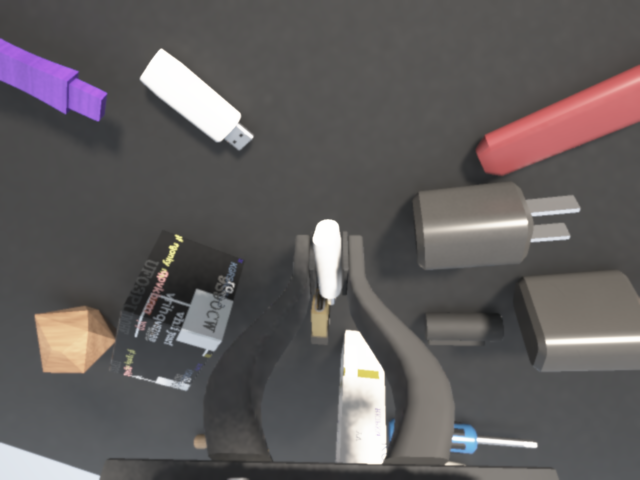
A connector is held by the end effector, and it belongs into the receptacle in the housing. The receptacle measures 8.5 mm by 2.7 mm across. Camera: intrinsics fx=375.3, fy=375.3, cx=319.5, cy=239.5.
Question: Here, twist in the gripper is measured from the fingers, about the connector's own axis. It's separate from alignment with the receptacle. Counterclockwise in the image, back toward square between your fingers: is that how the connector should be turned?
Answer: Yes

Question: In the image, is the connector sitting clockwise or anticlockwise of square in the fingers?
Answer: clockwise

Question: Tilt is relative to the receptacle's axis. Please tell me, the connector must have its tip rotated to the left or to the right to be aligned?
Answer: To the left.

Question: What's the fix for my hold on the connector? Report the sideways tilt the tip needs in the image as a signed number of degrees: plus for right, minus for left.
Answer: -4.7°

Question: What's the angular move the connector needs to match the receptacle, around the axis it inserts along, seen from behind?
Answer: 7.6 degrees counterclockwise

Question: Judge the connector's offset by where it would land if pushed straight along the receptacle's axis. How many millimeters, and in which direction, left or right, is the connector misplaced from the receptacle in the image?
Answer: 5 mm, right

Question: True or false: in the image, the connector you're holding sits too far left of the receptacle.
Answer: False

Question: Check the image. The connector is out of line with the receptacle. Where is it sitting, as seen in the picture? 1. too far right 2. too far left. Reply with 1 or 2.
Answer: 1
